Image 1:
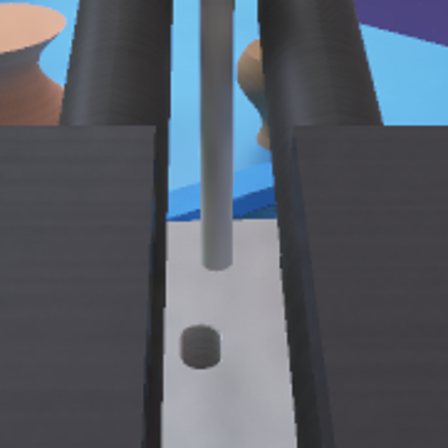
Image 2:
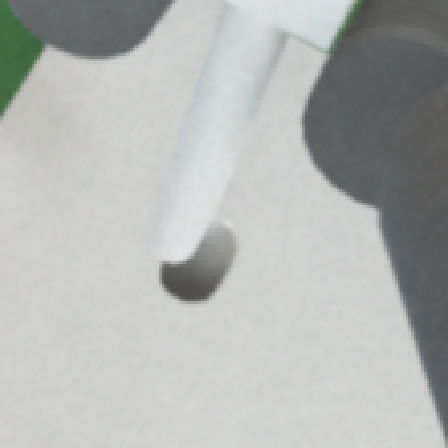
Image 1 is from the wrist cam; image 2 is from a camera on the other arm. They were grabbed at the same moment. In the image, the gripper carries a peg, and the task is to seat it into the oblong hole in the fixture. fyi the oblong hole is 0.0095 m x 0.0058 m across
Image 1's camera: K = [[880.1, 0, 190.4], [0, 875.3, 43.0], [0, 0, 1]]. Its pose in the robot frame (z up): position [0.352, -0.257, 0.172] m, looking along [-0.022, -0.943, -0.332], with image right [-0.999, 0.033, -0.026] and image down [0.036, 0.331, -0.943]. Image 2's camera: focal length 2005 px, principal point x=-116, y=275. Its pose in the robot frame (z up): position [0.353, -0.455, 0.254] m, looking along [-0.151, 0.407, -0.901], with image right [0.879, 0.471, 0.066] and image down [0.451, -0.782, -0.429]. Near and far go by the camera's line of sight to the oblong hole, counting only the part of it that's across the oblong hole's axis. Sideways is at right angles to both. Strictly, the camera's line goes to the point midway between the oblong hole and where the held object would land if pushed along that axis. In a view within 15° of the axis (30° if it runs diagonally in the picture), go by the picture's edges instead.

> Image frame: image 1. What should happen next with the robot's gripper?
Shift the peg 2.5 mm left and 4.5 mm closer to the camera. Then guide it straight in.
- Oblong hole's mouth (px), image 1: x=201, y=345
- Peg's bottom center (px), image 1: x=216, y=257
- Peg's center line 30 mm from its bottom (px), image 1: x=216, y=64
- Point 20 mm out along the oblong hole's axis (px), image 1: x=198, y=226
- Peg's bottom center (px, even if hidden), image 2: x=179, y=224
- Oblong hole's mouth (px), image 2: x=198, y=258
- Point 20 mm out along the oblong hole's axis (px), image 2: x=248, y=154
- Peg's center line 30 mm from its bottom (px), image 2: x=248, y=44
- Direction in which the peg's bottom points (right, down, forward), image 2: [-0.04, 0.42, 0.91]
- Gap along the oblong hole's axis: 11.9 mm
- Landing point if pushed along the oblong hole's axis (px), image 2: x=153, y=282
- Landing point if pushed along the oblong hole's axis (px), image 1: x=217, y=325
